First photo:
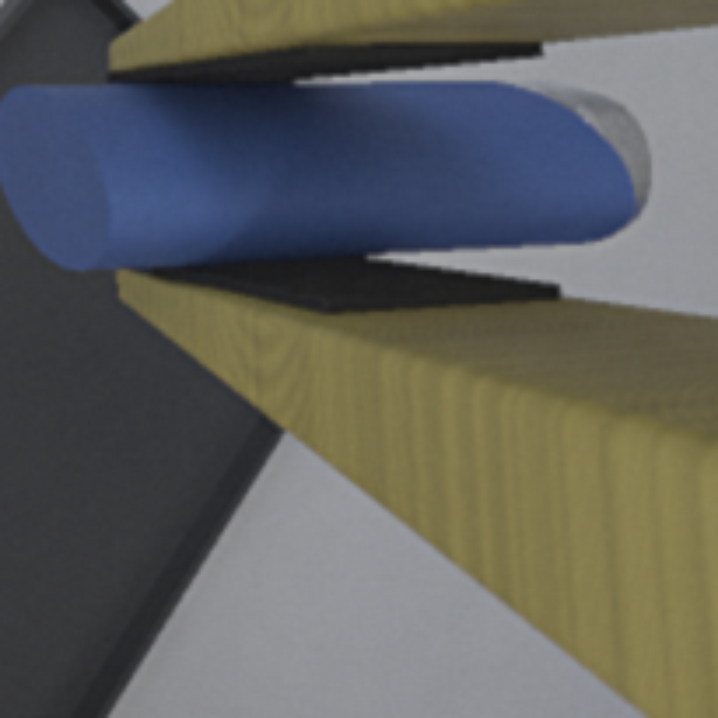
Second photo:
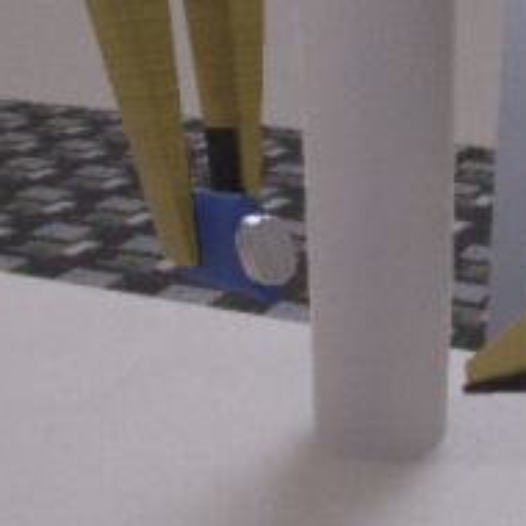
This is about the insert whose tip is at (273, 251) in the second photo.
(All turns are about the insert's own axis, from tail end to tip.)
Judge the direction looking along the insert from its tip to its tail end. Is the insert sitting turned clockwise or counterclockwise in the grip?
Counterclockwise
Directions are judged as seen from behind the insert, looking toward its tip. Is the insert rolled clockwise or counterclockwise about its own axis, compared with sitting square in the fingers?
Clockwise
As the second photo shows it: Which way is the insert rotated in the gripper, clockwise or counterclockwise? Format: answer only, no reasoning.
Counterclockwise
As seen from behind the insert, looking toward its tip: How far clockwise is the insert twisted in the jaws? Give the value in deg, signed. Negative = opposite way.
13
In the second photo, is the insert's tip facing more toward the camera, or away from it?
Toward
